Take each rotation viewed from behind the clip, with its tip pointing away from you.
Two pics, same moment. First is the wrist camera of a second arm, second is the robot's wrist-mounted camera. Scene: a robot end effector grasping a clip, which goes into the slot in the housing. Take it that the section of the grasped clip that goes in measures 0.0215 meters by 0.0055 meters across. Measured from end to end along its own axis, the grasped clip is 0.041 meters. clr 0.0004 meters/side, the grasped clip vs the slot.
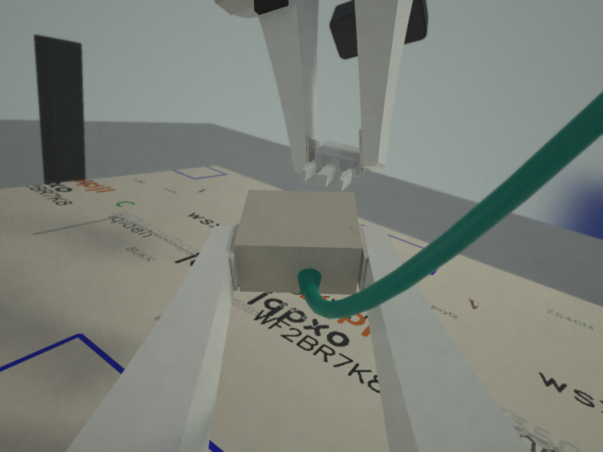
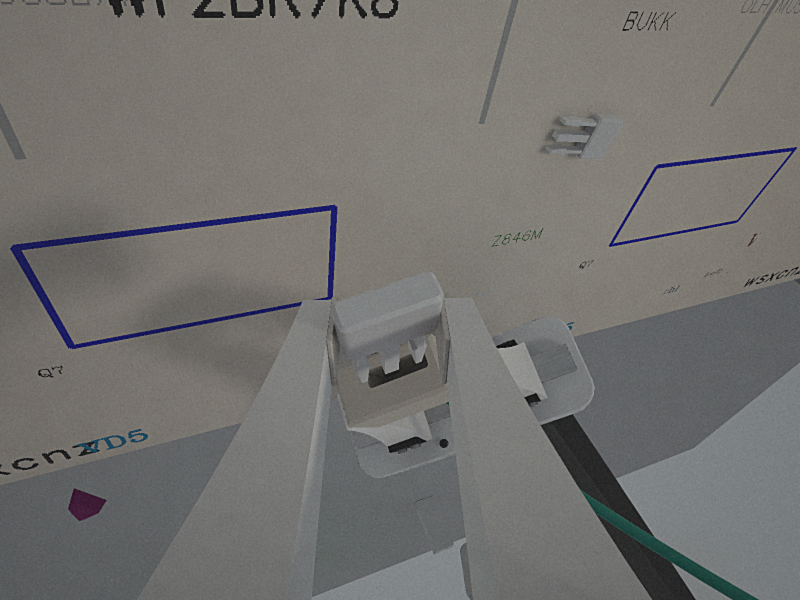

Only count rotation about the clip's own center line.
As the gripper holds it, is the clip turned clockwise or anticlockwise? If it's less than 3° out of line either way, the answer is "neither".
Anticlockwise

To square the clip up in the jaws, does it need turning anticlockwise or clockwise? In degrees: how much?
Clockwise, 20.1°

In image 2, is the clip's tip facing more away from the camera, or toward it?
Away
